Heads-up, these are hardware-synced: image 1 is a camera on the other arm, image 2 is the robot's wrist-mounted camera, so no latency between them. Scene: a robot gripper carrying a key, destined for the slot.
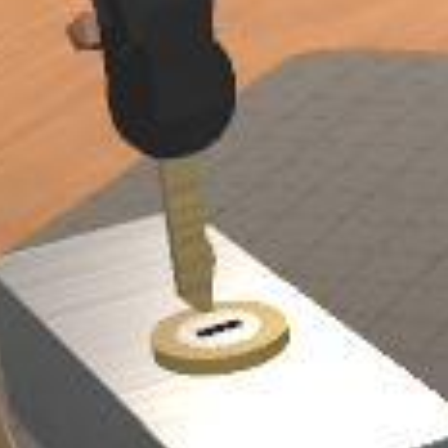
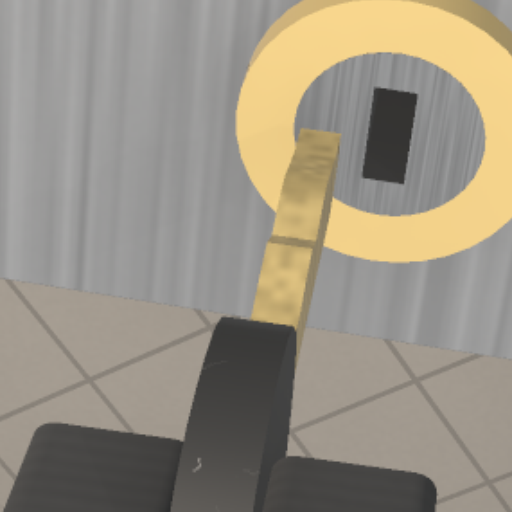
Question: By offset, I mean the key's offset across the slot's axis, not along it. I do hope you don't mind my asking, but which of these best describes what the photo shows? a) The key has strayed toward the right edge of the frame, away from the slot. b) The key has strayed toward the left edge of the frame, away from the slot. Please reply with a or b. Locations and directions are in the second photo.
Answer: b
